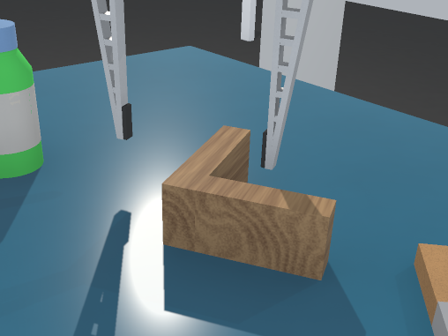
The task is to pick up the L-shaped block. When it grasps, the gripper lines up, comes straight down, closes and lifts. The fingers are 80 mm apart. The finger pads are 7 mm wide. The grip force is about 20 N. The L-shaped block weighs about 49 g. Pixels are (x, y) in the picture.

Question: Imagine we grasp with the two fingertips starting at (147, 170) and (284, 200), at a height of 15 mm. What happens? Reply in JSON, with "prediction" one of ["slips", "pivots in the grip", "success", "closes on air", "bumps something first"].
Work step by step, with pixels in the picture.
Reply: Way in: clear.
The fingers overlap it by 19 mm from their tips.
Width at the pads: 16 mm
Once gripped, the pads press on it head-on.
Weight: about 49 g
Center of mass: (231, 199), 22 mm horizontally from the middle of where it's gripped
The pads can hold that.
Answer: {"prediction": "success"}
